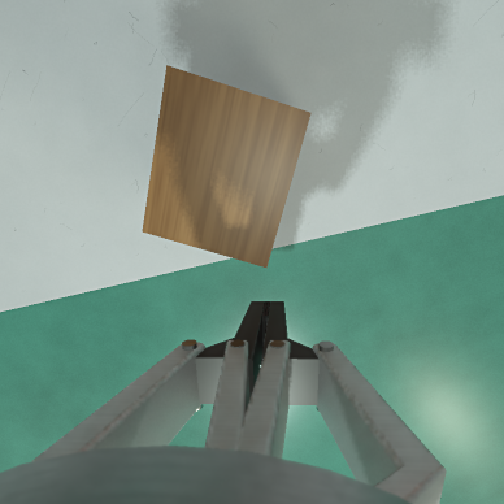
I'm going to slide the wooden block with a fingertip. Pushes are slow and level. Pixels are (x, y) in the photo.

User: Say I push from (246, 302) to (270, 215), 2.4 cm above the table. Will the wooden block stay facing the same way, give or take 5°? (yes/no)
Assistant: no

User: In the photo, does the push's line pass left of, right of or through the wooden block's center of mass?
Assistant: Right of it

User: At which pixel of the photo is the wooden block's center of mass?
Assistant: (232, 176)

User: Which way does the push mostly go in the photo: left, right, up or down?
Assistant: up
